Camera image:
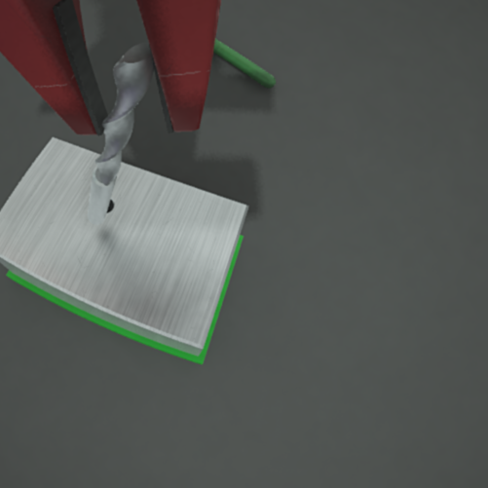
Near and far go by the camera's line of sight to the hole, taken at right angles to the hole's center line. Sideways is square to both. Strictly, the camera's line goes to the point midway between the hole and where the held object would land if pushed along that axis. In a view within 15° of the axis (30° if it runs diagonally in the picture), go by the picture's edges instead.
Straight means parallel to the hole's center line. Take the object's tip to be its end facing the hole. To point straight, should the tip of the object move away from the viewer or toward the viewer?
toward

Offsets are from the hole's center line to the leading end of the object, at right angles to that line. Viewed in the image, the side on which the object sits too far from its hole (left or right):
Left

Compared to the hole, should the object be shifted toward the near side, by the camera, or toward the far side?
Toward the far side, 7 mm.

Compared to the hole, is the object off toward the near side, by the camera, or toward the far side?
Toward the near side, 7 mm.

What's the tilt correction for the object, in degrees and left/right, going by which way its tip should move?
11° right

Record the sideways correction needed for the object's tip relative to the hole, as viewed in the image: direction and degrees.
Right, 11°
